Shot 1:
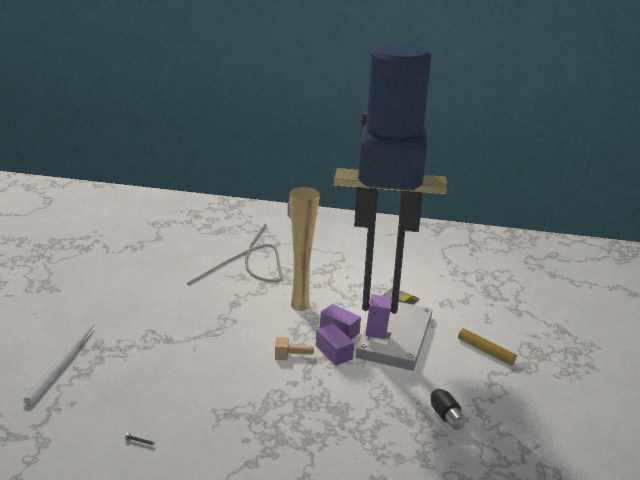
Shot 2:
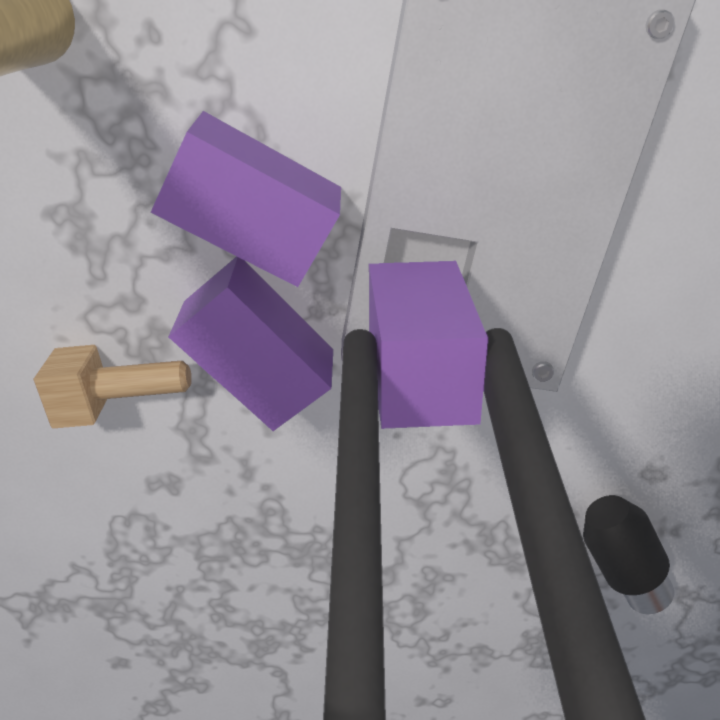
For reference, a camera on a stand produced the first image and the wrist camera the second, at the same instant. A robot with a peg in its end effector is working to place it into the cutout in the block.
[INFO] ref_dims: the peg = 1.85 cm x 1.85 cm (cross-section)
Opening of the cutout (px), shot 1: (379, 336)
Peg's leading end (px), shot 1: (375, 331)
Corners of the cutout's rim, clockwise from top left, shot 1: (371, 328), (391, 332), (387, 344), (366, 339)
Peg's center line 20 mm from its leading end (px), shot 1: (378, 313)
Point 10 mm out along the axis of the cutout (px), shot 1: (380, 327)
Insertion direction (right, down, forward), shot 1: [-0.05, 0.88, 0.48]
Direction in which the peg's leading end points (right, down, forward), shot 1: [-0.09, 0.87, 0.49]
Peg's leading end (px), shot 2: (411, 301)
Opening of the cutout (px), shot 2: (425, 276)
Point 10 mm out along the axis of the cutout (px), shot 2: (429, 295)
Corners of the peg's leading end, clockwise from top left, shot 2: (368, 263), (456, 260), (451, 337), (369, 340)
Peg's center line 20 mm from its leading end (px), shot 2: (423, 347)
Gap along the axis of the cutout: 6.7 mm
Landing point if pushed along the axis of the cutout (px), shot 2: (409, 288)
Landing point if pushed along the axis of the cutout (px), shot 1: (375, 337)
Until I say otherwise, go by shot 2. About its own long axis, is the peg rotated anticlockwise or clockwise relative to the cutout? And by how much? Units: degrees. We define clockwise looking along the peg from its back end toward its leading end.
Anticlockwise, 10°
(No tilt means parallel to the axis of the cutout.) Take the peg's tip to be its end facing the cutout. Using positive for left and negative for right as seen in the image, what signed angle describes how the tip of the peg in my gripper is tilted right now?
3°
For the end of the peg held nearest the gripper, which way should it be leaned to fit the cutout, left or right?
left
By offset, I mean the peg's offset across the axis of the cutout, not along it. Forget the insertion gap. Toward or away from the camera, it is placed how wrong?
Too far away from the camera
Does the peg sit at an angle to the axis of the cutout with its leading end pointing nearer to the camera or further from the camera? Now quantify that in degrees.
Nearer, 1°
